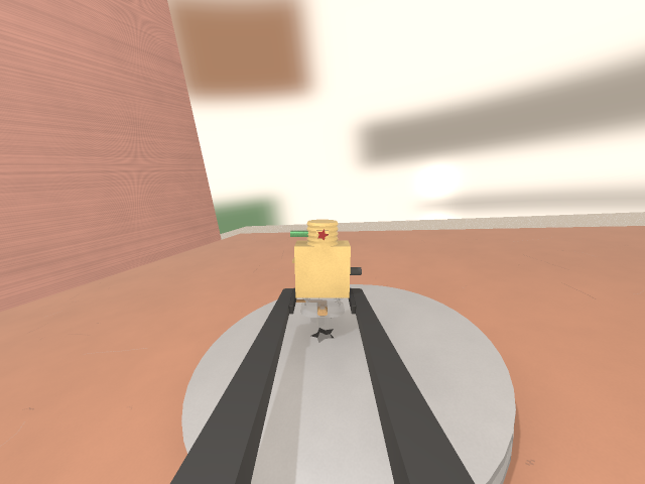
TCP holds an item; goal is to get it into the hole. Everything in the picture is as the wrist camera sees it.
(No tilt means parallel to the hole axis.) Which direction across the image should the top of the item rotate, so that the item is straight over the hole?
Left

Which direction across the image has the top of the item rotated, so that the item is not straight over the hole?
Right

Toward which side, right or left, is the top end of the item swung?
right

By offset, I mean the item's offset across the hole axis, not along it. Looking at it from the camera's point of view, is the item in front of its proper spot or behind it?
behind

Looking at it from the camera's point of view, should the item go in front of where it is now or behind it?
front
